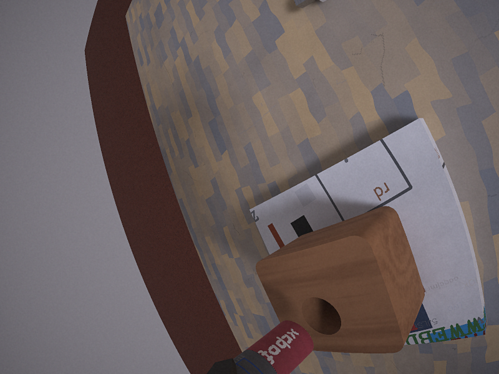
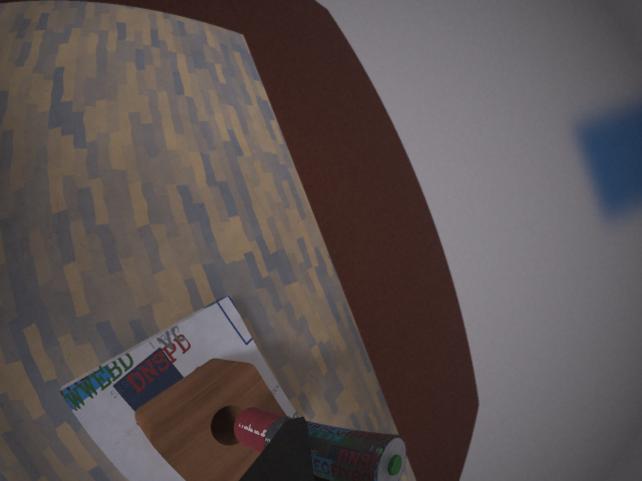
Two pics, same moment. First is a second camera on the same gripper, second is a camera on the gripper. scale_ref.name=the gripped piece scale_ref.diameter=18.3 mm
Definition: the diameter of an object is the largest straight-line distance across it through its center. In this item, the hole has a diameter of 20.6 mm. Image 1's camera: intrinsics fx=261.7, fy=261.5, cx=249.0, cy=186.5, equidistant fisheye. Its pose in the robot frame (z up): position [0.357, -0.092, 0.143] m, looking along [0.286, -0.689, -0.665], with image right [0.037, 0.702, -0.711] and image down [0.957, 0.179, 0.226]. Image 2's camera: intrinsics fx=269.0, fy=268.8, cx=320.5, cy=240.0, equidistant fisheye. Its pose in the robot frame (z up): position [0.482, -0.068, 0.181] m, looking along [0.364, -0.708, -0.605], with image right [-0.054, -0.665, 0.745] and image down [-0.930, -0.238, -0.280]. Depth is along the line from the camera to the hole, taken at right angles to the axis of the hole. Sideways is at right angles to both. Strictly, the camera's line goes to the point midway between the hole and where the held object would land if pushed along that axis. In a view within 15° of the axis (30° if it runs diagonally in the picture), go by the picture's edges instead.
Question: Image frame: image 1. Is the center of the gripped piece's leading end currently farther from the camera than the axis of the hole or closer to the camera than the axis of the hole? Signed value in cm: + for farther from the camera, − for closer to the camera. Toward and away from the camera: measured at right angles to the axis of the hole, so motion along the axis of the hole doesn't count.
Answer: +0.4

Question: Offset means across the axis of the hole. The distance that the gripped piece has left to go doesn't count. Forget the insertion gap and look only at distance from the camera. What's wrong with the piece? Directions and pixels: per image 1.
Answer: Too far from the camera.

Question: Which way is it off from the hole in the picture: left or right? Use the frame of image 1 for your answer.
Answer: Left

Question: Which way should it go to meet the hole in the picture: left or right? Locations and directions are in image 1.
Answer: Right
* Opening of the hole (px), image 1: (320, 316)
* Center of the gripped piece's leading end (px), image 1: (295, 337)
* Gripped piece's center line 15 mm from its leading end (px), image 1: (271, 359)
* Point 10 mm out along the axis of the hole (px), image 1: (307, 329)
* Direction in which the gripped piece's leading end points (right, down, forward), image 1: [0.71, -0.23, 0.67]
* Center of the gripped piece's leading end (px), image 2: (251, 426)
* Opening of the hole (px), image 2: (230, 425)
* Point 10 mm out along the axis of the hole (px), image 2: (242, 431)
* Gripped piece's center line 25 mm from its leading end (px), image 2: (291, 441)
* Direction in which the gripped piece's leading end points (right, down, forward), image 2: [-0.75, 0.28, 0.61]
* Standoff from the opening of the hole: 1.4 cm
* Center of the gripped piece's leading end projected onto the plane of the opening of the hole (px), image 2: (234, 419)
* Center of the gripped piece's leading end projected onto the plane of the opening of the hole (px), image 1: (315, 319)

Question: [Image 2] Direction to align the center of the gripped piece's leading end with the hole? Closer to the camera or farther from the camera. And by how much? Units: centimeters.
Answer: 0.1 cm closer
